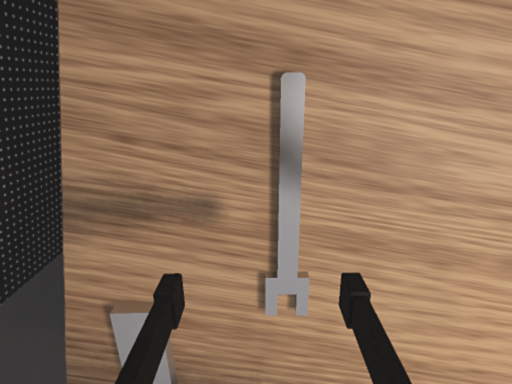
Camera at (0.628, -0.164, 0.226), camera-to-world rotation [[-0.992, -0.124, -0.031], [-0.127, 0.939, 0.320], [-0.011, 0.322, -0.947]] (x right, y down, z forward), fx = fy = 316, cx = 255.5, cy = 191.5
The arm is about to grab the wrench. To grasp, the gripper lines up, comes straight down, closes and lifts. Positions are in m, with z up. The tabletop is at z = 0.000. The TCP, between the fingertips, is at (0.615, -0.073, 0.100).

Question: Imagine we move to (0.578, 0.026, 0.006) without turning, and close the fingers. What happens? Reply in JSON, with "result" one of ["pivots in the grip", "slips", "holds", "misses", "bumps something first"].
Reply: {"result": "misses"}
